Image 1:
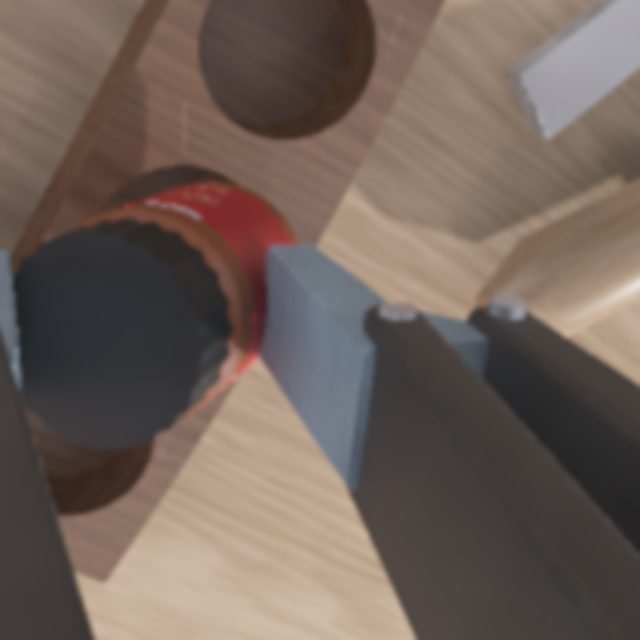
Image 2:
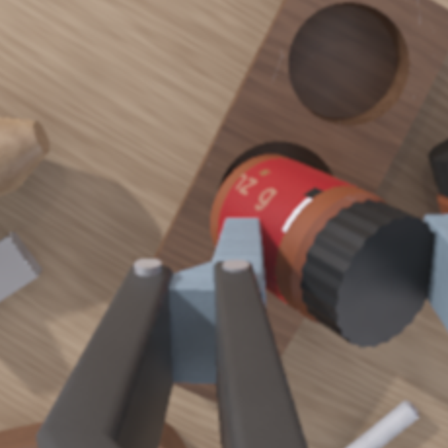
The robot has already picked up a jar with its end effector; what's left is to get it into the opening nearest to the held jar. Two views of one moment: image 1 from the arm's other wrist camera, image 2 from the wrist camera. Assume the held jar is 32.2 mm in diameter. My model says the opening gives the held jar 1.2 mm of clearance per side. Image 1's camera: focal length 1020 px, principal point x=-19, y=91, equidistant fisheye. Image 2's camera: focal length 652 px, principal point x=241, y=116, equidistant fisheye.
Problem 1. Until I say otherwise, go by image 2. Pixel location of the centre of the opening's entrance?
x=278, y=201

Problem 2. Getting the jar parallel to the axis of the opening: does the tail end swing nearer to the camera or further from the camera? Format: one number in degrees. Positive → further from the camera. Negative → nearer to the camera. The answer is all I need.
-12

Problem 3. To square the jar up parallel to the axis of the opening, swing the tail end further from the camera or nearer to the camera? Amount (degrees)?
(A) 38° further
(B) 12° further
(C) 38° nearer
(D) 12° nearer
D

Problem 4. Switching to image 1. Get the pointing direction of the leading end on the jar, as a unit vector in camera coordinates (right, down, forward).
[0.53, -0.04, 0.85]

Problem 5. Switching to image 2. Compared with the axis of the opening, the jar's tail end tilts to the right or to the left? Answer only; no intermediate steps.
Right

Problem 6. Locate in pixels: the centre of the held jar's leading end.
x=258, y=210

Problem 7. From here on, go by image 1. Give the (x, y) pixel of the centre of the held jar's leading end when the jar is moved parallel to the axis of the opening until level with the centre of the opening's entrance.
x=208, y=254

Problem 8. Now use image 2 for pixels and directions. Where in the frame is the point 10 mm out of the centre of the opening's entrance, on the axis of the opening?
x=280, y=210

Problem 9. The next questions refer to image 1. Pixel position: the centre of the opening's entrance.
x=177, y=255

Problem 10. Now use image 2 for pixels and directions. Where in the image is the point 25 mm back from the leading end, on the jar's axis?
x=316, y=242

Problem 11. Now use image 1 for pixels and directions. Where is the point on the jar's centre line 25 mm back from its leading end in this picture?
x=167, y=301

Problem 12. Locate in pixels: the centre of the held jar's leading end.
x=220, y=270

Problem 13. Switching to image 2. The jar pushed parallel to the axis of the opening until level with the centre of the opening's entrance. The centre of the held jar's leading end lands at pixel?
x=257, y=201

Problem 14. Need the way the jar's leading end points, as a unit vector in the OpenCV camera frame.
[-0.53, -0.20, 0.82]

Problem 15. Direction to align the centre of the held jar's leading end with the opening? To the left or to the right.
Right

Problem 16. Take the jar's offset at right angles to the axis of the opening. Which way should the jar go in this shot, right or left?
It should go right.

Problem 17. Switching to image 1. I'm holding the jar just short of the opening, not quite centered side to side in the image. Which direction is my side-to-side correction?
Leftward.

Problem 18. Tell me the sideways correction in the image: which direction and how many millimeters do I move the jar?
Left, 6 mm
